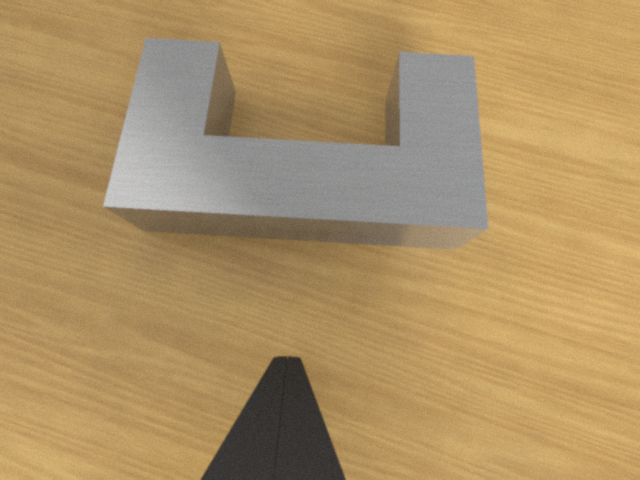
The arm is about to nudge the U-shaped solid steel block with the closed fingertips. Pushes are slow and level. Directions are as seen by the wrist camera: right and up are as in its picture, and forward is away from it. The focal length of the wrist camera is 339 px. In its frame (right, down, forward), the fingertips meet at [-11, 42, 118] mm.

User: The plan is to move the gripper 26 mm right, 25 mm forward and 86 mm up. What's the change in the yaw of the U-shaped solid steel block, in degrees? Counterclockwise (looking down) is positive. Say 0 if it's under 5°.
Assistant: 30

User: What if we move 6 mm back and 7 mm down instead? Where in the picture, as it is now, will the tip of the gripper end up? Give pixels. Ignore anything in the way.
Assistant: [286, 387]
